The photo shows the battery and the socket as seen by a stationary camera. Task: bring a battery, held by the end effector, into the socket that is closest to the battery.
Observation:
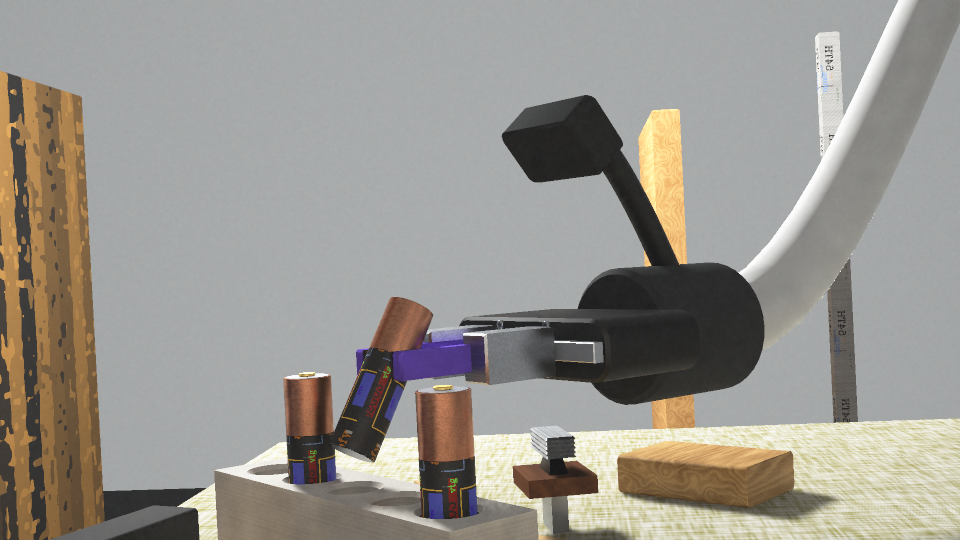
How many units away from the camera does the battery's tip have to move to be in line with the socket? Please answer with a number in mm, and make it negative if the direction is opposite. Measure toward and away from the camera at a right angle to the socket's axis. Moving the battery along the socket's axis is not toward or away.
-5

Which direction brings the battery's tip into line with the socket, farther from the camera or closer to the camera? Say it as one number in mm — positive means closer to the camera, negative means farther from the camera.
5

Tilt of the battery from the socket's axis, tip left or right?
Left

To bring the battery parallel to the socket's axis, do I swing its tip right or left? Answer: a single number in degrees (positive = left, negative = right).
-25

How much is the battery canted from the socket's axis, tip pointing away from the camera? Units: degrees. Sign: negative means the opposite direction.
-18

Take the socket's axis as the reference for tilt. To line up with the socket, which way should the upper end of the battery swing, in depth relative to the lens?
Toward the lens

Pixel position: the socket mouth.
(353, 487)

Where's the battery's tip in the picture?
(351, 453)

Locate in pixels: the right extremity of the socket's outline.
(379, 485)

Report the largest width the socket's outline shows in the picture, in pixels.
54 px

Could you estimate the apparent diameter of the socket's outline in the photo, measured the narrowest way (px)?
11 px

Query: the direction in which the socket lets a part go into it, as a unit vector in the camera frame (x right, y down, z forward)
[0.05, 1.00, 0.01]

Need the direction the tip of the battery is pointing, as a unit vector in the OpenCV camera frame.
[-0.35, 0.88, -0.32]

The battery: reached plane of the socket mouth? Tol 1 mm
No

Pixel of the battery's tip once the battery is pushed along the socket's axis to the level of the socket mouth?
(353, 485)
